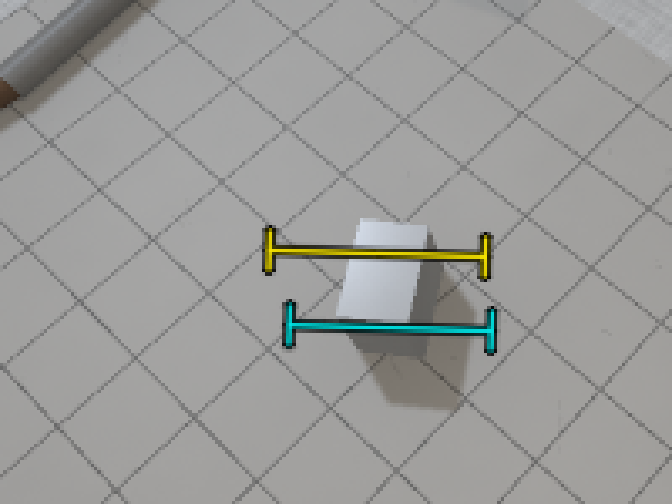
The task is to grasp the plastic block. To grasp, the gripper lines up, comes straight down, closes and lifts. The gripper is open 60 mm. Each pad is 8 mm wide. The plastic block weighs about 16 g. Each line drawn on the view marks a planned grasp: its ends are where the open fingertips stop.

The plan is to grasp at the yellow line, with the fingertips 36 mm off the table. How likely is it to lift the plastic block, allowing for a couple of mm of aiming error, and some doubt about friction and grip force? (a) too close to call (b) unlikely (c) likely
b
